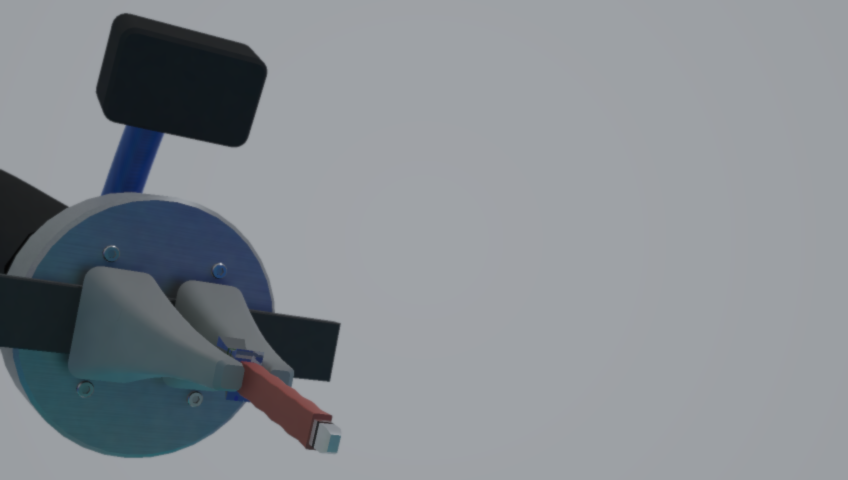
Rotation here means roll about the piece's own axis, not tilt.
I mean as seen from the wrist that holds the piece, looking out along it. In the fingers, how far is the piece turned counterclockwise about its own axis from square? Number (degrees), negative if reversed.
+1
